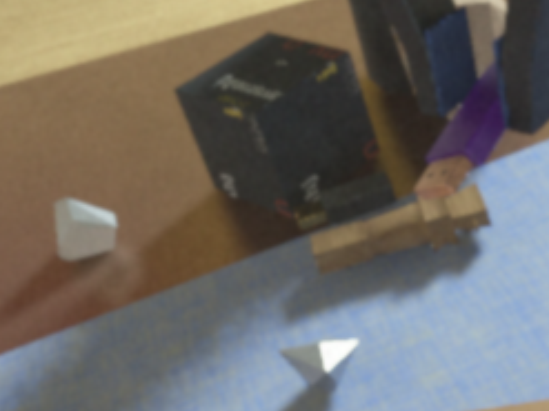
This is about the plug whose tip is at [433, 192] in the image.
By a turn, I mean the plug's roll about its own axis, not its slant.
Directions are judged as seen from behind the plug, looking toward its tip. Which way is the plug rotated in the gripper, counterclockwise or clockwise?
Clockwise
